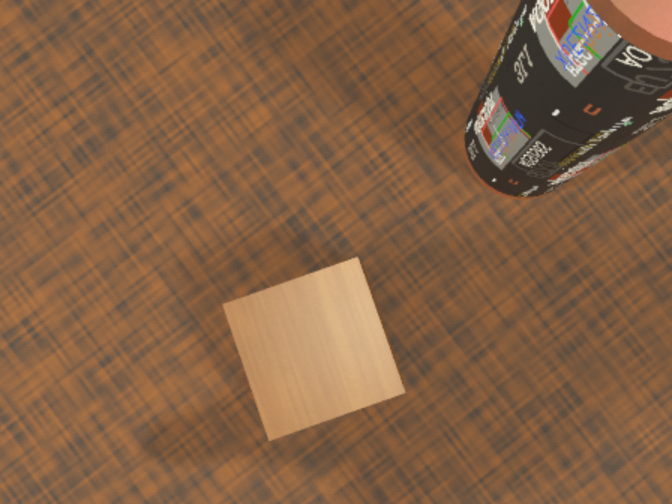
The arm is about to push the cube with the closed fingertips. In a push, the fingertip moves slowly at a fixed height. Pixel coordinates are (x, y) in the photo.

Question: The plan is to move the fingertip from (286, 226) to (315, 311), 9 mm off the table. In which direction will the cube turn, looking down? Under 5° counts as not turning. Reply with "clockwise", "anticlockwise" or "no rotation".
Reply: no rotation
